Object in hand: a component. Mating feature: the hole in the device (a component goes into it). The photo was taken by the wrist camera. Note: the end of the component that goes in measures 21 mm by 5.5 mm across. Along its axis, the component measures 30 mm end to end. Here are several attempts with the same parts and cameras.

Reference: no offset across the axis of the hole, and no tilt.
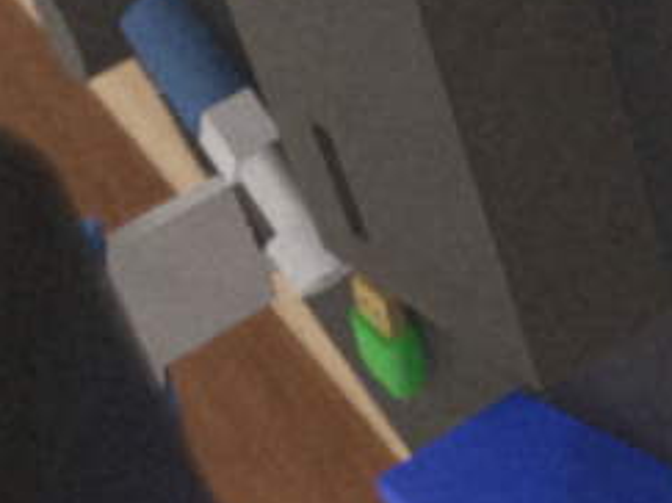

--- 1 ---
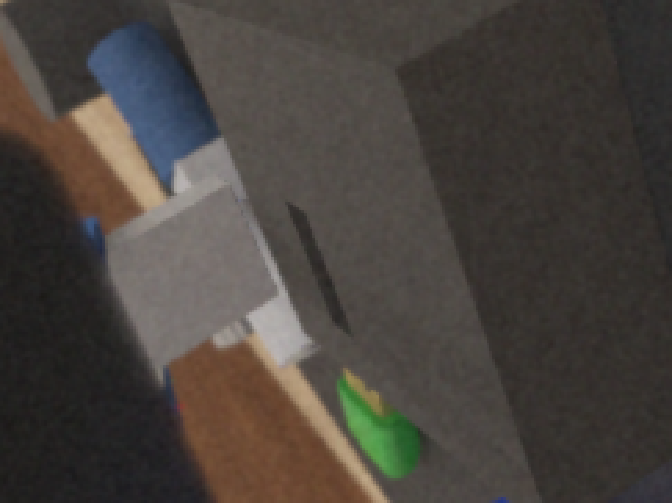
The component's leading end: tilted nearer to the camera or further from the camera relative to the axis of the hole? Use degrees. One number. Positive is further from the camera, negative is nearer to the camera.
-2

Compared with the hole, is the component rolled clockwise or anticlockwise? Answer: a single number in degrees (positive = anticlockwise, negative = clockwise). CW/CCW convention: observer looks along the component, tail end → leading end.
0

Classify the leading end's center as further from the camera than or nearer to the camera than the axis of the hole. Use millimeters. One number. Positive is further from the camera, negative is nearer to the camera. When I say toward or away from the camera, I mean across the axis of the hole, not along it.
17.7

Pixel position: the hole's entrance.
[319, 270]

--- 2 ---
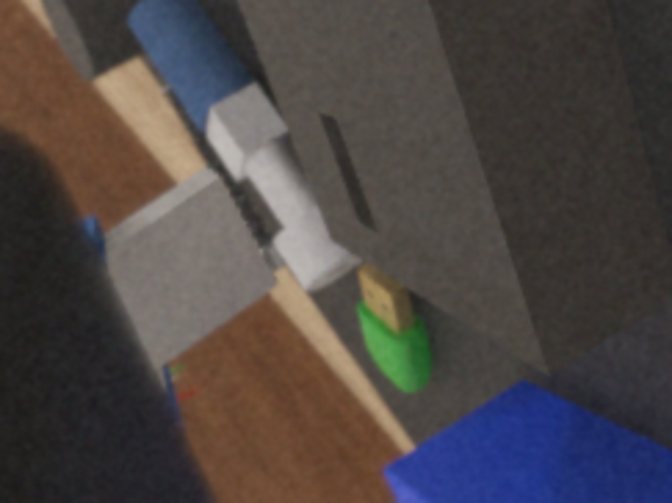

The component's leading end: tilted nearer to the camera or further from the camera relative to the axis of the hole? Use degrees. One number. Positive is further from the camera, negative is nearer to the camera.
-3

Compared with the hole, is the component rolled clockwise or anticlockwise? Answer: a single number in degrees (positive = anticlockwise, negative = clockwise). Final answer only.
0

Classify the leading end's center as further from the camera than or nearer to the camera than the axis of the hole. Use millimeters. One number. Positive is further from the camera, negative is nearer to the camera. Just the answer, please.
-2.2

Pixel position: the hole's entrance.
[348, 172]

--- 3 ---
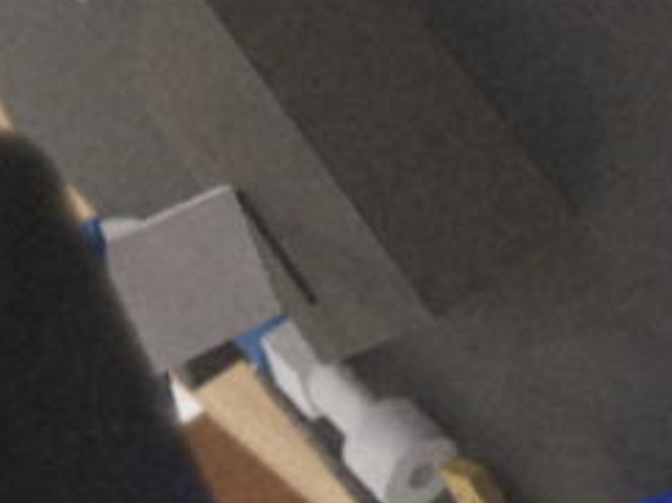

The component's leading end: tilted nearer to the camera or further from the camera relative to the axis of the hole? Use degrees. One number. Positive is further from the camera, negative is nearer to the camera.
4

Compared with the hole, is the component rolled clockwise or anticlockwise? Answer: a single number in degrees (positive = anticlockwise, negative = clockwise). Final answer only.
-19

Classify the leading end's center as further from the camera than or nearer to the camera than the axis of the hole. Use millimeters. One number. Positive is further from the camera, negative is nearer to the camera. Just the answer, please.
-0.7

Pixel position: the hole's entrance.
[275, 247]

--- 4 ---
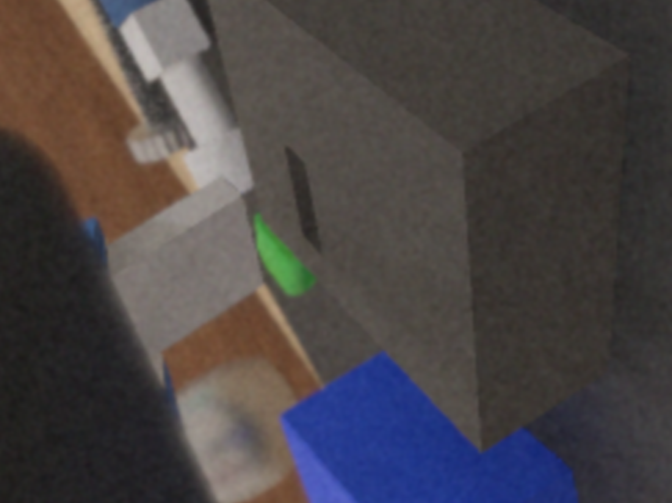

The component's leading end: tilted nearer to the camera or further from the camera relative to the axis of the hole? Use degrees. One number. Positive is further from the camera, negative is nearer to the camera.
2

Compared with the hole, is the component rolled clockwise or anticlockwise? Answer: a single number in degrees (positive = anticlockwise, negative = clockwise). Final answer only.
-1

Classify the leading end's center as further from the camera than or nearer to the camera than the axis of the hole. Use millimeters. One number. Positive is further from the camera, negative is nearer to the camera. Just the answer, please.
2.0

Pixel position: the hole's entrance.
[303, 201]

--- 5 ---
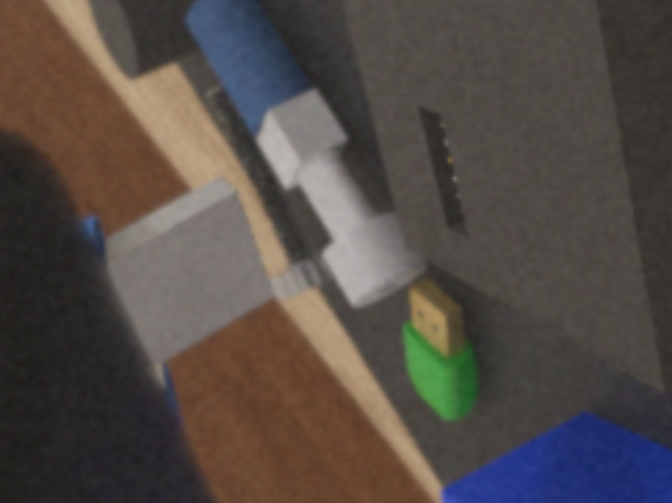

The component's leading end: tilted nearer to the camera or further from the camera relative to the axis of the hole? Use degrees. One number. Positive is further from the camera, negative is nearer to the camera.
-3

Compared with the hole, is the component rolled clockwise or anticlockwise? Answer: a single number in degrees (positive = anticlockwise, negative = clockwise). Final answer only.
-9

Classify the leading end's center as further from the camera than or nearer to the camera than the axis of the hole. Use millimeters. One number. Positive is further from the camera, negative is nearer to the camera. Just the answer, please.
8.5

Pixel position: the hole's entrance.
[444, 173]
